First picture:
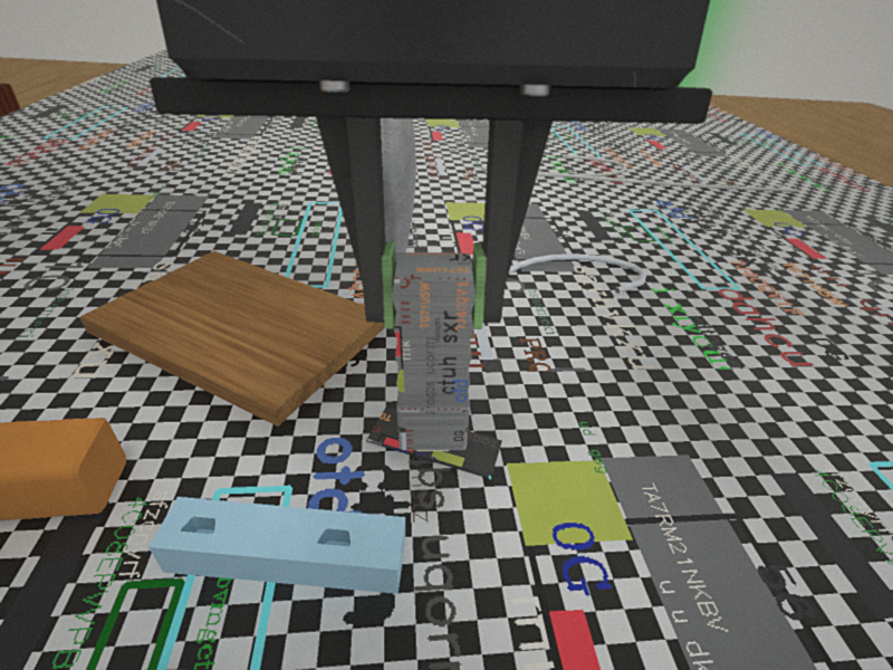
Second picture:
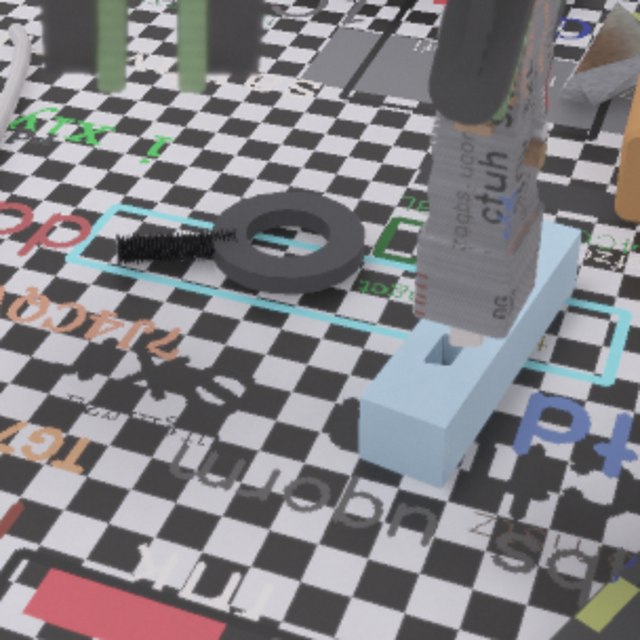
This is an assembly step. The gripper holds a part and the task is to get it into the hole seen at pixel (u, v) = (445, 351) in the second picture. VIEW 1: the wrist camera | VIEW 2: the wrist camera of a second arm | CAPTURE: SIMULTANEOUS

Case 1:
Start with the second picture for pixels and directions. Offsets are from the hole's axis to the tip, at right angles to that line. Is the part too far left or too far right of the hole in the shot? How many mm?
Right, 4.4 mm
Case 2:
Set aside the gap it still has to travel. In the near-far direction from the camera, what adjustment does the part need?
Move it farther from the camera.
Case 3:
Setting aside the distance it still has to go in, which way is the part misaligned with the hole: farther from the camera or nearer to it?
Nearer
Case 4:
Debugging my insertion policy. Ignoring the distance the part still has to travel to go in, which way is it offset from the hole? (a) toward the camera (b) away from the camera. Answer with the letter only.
a
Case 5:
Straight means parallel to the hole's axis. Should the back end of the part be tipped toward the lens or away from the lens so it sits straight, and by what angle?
Toward the lens, 2°
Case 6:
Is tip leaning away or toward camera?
toward
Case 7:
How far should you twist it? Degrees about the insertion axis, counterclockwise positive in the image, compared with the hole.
-4
